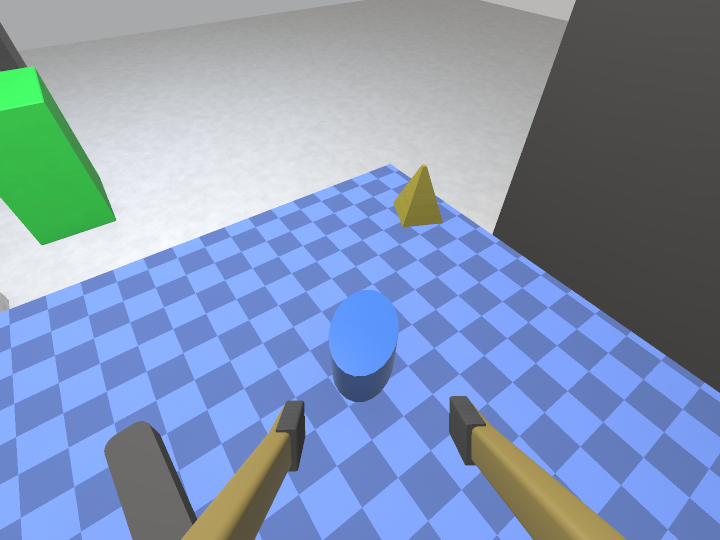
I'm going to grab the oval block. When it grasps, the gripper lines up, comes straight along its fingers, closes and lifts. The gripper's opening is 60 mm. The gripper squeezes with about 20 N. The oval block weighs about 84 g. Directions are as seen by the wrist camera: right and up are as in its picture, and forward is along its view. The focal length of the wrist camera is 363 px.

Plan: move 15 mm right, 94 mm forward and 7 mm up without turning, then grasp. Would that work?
No

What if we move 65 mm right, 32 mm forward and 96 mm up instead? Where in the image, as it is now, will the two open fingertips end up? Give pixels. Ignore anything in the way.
[444, 201] and [562, 200]

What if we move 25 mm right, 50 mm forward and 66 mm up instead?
[363, 262] and [471, 260]
